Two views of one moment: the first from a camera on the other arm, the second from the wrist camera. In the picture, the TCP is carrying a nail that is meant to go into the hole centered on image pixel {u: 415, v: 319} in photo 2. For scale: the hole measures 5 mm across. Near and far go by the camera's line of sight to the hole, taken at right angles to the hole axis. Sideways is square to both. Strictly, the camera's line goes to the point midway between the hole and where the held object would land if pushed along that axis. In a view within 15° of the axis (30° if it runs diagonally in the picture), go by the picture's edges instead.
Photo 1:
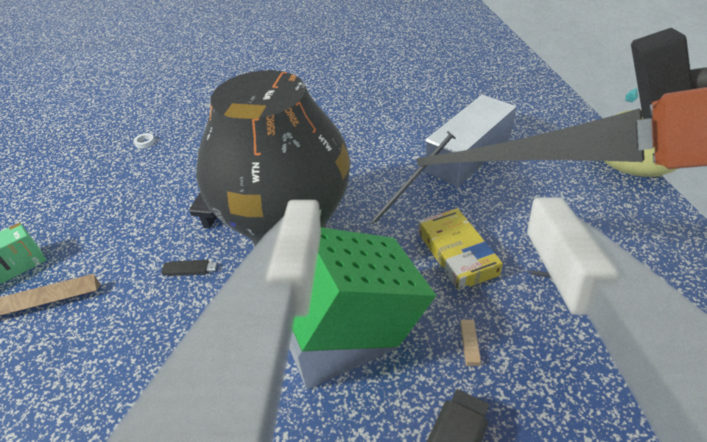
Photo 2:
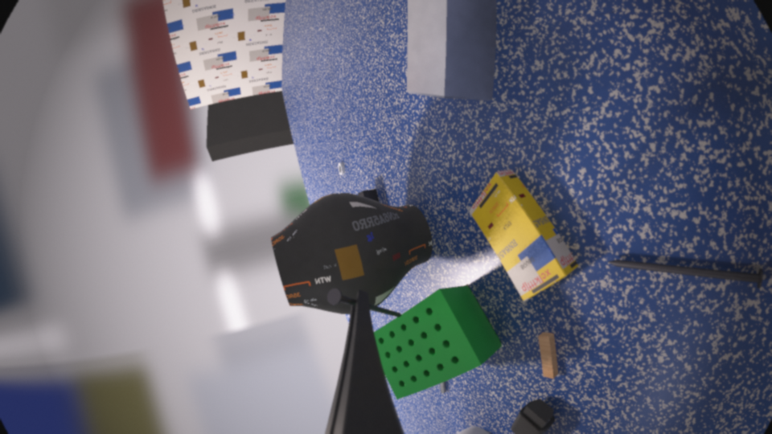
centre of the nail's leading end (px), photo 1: [370, 224]
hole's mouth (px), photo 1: [370, 242]
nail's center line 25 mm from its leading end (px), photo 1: [396, 196]
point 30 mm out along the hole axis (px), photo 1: [392, 206]
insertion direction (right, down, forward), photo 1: [-0.46, 0.78, 0.43]
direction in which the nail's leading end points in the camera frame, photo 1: [-0.66, 0.74, 0.15]
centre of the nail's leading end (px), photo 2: [401, 315]
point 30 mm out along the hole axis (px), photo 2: [388, 326]
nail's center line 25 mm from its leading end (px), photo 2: [385, 311]
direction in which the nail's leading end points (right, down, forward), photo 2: [0.42, 0.39, 0.82]
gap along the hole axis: 9.9 mm
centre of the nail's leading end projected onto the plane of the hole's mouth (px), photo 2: [409, 313]
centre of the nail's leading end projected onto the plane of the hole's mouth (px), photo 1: [363, 236]

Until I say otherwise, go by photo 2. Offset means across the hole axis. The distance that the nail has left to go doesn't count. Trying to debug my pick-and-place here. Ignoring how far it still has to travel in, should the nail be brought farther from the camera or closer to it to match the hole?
Closer

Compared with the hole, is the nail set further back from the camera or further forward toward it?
Further back

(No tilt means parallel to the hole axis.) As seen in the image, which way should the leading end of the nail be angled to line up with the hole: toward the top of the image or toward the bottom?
top

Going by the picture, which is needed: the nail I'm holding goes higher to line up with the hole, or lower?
lower

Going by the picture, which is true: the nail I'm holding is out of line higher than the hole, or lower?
higher

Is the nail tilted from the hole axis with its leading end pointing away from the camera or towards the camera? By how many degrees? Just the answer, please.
17 degrees away

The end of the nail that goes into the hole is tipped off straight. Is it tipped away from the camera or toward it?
away

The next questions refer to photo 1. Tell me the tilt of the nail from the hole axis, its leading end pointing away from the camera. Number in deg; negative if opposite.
-17
